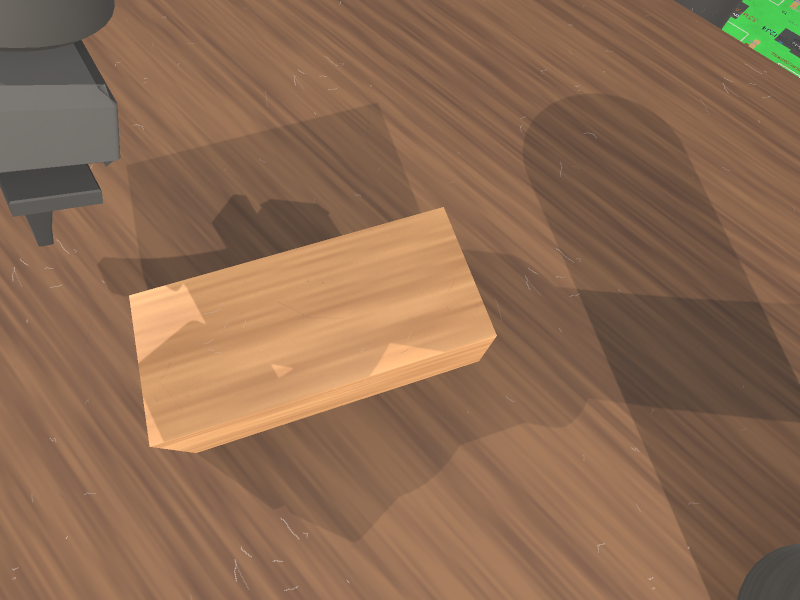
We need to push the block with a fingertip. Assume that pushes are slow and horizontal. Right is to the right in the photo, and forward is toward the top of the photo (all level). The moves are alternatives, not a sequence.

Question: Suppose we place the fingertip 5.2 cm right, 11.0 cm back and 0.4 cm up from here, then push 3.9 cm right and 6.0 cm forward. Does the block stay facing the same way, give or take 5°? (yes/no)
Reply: no

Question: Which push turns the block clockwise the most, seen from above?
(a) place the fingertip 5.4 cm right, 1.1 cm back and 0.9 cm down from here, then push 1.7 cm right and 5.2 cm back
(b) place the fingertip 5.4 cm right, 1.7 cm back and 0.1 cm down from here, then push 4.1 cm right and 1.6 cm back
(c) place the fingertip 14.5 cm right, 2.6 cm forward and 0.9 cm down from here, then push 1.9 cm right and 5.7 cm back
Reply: (c)

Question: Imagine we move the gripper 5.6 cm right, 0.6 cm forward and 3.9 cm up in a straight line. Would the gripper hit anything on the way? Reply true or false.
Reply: false

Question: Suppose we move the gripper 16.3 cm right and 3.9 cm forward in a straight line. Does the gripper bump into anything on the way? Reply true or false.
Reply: false

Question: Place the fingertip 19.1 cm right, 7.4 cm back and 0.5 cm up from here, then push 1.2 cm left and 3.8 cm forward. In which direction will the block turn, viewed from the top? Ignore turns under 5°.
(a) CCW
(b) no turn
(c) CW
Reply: a

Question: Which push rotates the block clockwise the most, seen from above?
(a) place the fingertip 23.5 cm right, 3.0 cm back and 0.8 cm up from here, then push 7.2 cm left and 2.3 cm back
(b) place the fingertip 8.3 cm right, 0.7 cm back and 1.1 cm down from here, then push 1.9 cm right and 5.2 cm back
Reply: (a)

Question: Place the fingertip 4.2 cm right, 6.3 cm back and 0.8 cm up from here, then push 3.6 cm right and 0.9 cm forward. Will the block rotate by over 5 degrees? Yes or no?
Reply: No

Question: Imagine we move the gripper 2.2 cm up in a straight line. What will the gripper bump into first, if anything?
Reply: Nothing

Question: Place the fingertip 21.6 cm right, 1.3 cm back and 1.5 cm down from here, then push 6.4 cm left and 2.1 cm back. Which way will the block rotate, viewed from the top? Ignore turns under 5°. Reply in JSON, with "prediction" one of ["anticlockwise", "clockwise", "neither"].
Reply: {"prediction": "neither"}

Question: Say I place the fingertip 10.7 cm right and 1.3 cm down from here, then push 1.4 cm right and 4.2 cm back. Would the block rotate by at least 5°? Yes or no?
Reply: No
